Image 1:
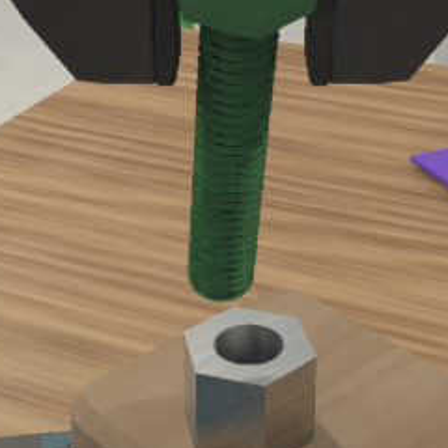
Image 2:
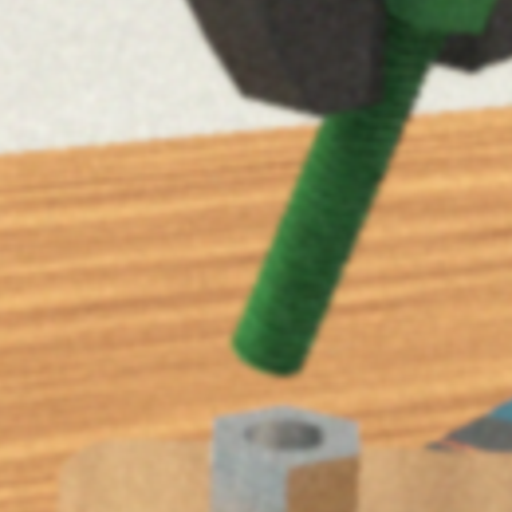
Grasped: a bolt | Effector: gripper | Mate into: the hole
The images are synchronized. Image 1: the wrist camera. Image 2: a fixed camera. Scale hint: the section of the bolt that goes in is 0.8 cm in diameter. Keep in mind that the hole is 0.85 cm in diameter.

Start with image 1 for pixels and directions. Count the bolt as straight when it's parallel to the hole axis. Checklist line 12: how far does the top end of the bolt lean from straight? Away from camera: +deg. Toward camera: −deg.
-20°
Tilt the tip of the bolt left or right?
Right
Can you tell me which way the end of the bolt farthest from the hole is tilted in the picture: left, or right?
Right
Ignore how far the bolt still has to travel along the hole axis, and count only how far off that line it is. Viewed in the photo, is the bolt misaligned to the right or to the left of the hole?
Left
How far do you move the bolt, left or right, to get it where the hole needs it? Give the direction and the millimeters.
3 mm right
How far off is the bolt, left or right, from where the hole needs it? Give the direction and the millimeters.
3 mm left
